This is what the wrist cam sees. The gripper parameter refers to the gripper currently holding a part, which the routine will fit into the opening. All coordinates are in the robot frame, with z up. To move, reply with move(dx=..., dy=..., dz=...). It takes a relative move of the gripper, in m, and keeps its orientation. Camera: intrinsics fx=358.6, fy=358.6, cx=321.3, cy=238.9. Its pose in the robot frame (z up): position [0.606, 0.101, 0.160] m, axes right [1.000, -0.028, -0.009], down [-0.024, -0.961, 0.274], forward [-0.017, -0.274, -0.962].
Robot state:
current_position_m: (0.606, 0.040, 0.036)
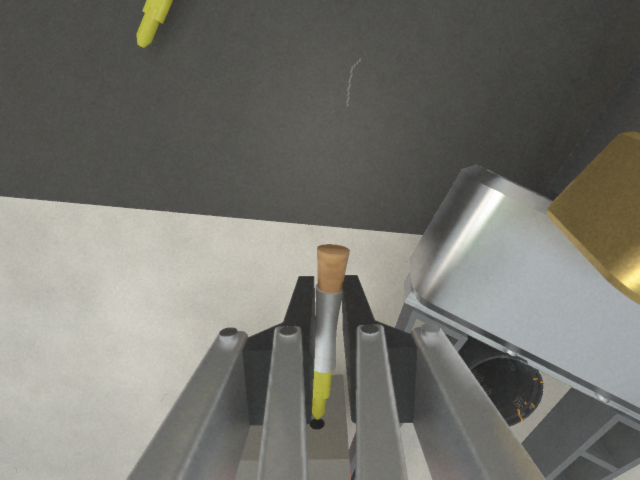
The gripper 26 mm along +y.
move(dx=0.000, dy=0.026, dz=0.000)

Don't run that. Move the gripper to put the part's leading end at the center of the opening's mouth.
move(dx=0.000, dy=-0.003, dz=0.000)
